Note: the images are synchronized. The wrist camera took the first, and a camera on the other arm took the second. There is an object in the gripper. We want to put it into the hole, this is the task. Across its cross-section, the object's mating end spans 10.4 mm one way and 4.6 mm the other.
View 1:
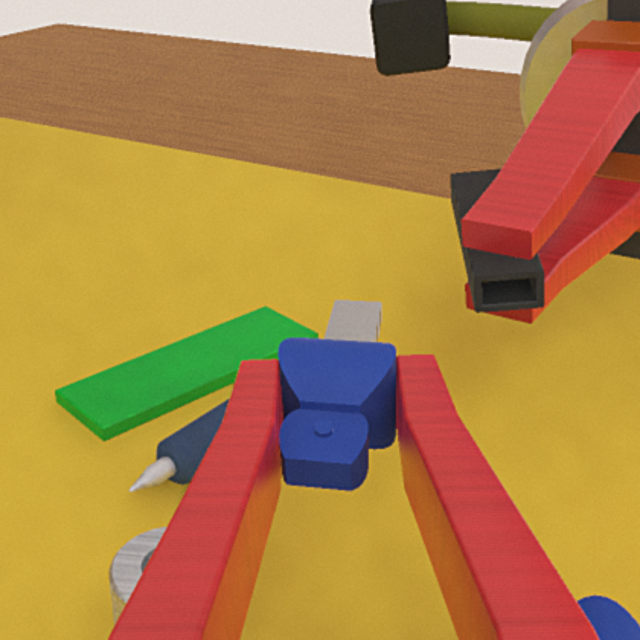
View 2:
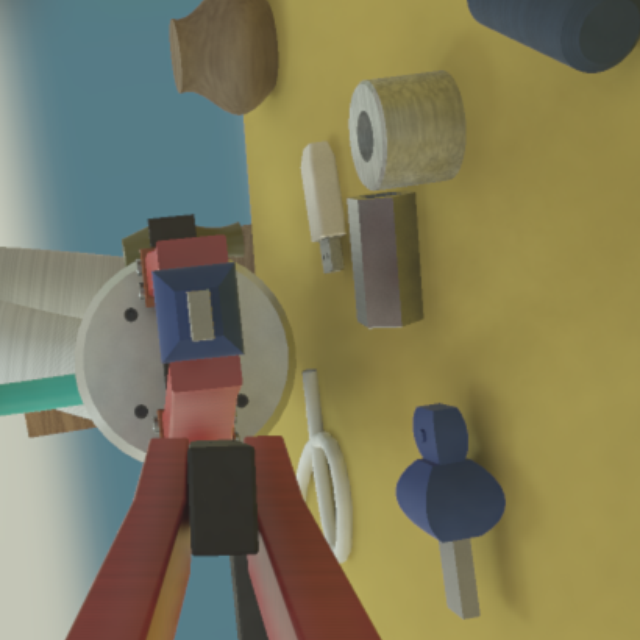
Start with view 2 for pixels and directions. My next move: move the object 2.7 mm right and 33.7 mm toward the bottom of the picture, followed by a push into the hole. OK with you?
Not yet. Swing the object's rear end 8° toward the bottom of the picture, pivoting on its tip. Twist it 4° counterclockwise, as seen from its rear end. Then make that move, and slide it straight in.

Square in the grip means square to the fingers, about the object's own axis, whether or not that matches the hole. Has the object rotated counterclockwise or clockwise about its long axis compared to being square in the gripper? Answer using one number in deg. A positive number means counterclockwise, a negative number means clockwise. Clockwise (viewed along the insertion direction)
0
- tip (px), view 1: [358, 309]
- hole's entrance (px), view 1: [509, 292]
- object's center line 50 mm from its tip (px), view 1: [322, 459]
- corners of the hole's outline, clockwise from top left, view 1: [481, 282], [536, 278], [536, 301], [482, 305]
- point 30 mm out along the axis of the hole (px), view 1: [532, 372]
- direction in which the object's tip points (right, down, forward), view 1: [0.20, -0.51, 0.84]
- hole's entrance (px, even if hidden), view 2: [214, 478]
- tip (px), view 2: [201, 315]
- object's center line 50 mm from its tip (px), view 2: [196, 311]
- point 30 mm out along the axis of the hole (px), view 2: [212, 471]
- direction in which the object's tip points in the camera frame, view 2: [0.00, 0.07, -1.00]
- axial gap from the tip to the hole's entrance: 4.4 mm
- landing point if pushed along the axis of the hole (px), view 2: [201, 313]
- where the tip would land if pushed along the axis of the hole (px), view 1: [358, 298]
